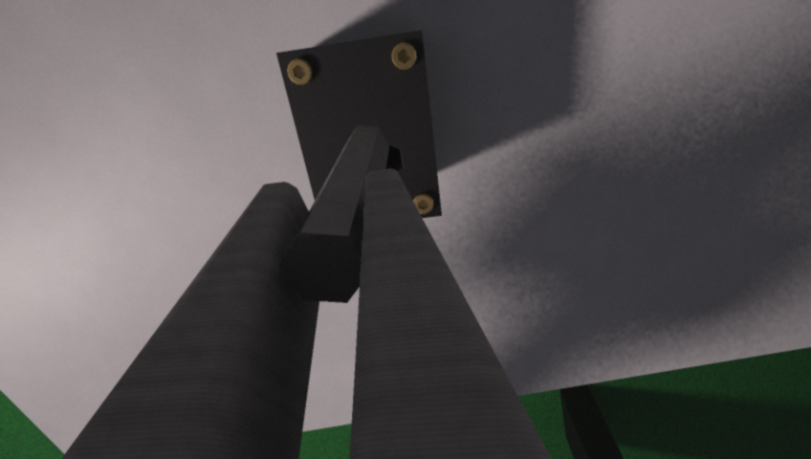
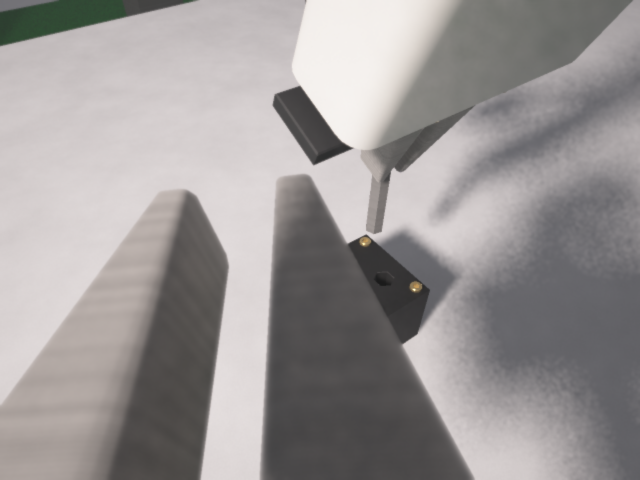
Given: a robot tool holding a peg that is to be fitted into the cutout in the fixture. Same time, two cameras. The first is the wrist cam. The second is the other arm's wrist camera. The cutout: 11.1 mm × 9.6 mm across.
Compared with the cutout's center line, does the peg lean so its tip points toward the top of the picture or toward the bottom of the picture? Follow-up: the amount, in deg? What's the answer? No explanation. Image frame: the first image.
0°
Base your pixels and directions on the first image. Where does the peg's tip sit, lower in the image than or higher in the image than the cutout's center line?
higher
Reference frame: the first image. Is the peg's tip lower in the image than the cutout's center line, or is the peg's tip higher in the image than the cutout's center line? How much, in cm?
higher, 1.23 cm
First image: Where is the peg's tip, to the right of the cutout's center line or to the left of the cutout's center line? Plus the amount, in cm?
left, 0.19 cm
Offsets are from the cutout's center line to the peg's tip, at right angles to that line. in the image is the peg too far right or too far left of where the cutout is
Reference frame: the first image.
too far left
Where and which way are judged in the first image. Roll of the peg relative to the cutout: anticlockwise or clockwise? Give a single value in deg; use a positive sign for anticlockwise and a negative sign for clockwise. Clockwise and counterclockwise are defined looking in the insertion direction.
+18
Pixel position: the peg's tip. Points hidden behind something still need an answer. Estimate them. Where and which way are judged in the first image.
(367, 144)
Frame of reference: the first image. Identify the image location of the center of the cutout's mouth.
(385, 160)
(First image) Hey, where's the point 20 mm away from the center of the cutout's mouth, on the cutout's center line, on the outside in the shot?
(380, 183)
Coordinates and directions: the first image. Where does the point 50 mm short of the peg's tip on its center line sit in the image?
(328, 258)
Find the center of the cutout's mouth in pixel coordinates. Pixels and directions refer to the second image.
(384, 278)
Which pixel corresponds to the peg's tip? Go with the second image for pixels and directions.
(373, 228)
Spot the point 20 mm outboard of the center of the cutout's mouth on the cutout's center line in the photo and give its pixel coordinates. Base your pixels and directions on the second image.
(388, 253)
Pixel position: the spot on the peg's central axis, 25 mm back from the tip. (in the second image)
(379, 189)
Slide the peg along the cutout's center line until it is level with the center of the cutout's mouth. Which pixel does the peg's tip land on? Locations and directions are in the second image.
(369, 265)
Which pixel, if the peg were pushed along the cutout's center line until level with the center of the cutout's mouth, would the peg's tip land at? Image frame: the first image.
(378, 119)
